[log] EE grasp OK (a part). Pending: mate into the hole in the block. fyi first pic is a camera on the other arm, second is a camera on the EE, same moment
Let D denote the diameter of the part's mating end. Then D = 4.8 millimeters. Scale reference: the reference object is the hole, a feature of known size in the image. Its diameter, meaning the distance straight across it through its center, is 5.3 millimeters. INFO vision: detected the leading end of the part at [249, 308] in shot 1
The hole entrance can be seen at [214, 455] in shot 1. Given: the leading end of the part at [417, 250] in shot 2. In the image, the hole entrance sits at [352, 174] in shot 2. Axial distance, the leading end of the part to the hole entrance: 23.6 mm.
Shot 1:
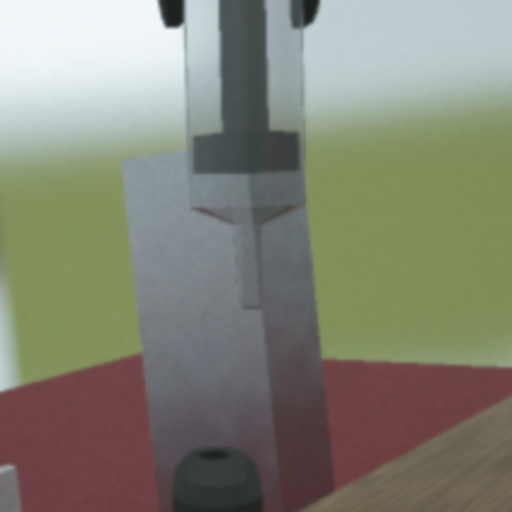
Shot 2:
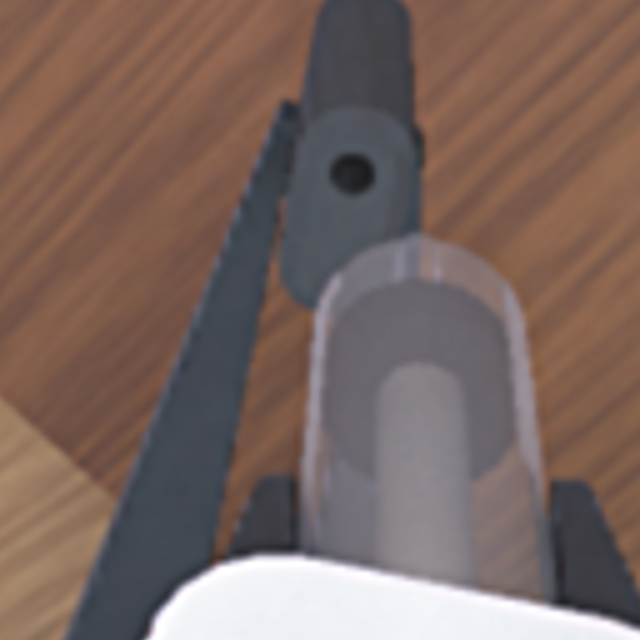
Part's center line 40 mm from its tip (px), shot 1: [243, 66]
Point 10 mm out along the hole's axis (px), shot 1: [212, 394]
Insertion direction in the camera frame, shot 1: [0.03, 1.00, 0.05]
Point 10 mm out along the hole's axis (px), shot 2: [350, 213]
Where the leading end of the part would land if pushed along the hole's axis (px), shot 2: [415, 153]
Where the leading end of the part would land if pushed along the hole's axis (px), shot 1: [253, 448]

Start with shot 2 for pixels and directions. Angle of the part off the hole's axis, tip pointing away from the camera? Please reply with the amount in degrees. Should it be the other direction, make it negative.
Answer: 0

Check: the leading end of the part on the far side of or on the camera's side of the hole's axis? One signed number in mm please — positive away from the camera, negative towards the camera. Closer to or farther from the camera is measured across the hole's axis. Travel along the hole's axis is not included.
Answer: -3

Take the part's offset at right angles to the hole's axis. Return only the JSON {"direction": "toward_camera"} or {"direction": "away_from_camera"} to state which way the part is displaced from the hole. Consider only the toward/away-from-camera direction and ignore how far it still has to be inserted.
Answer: {"direction": "toward_camera"}
